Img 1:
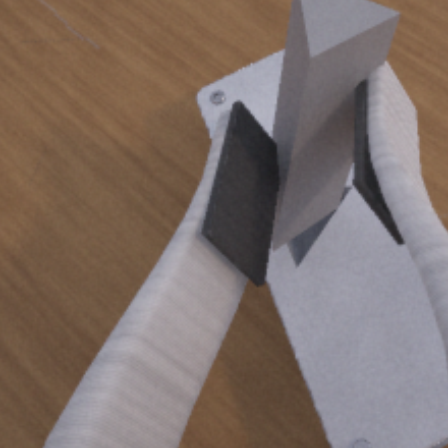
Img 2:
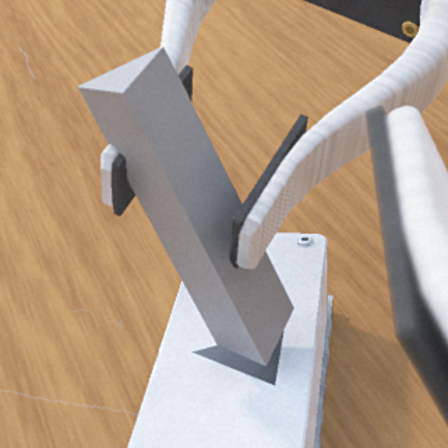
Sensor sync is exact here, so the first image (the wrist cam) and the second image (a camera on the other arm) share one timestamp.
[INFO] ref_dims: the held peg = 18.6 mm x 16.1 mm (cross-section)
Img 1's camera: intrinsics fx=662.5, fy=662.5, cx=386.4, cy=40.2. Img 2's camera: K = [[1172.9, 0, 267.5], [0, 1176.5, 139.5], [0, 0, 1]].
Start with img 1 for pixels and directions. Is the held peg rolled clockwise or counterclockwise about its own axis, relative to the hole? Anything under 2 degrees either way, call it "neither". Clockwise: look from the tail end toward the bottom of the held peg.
Clockwise

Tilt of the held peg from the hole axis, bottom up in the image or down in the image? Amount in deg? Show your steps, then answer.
Bottom at (292, 211)
50 mm back along its center line: (323, 72)
If it were straight, that would be at (223, 124)
The difference has a component of 57.2 px up in the image
At about 5.37 px/mm, that's 57.2 / 5.37 = 10.7 mm
Its tail end leans asin(10.7 / 50) = 12° that way, so its bottom points down in the image
Answer: 12 degrees down

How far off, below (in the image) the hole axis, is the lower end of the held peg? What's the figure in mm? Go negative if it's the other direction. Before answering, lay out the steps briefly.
Bottom at (292, 211), hole at (303, 212)
Gap along the axis ≈ 3.8 mm
Pushed straight in, it lands at (296, 216)
Its miss has a component of 3.8 px down in the image
Scale that way ≈ 4.26 px/mm
Offset = 3.8 / 4.26 = 0.9 mm
Answer: 0.9

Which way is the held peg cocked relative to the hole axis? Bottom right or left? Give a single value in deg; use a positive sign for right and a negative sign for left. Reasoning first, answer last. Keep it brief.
Bottom at (292, 211)
50 mm back along its center line: (323, 72)
If it were straight, that would be at (223, 124)
The difference has a component of 88.7 px right
At about 5.79 px/mm, that's 88.7 / 5.79 = 15.3 mm
Its tail end leans asin(15.3 / 50) = 18° that way, so its bottom points left
Answer: -18
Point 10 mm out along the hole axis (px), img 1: (294, 199)
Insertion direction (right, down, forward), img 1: [0.10, 0.51, 0.86]
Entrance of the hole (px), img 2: (250, 354)
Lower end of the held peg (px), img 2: (258, 339)
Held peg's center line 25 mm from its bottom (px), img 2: (209, 244)
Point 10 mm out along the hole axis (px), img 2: (248, 313)
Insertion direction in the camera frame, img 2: [0.03, 0.92, 0.40]
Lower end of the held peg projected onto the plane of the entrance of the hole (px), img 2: (259, 354)
